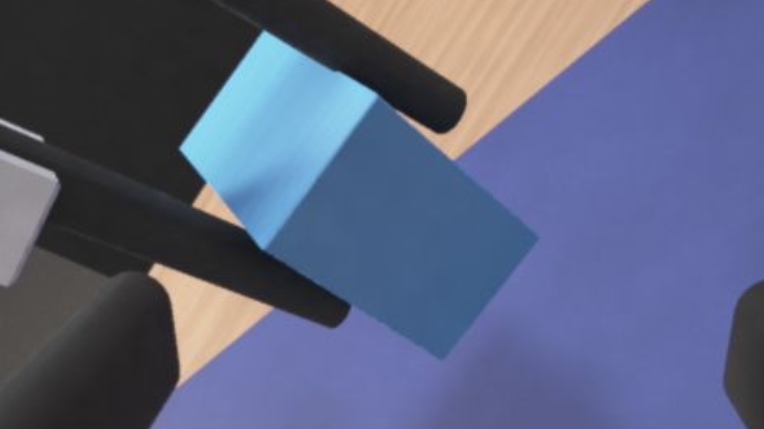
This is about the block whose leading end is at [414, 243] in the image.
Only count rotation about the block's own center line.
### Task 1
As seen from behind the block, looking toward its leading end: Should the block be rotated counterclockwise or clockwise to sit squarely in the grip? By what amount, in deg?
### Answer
clockwise, 8.7°
